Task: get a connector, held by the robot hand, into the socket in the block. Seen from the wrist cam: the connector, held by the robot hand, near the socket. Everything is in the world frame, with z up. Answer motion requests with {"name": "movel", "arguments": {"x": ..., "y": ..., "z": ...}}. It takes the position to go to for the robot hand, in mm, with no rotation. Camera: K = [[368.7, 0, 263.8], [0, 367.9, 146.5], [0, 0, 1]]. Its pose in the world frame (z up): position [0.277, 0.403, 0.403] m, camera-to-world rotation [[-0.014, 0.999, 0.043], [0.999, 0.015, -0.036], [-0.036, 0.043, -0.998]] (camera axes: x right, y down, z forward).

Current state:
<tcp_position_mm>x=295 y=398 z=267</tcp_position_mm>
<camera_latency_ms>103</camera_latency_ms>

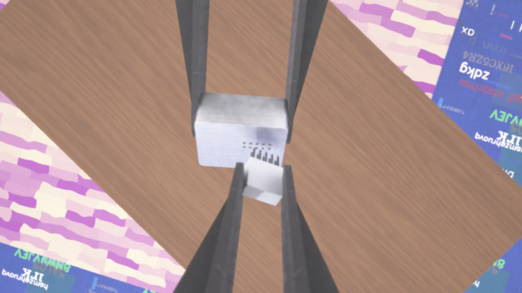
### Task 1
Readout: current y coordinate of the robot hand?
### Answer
398 mm

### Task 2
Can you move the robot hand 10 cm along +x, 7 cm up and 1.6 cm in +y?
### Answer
{"name": "movel", "arguments": {"x": 395, "y": 414, "z": 337}}
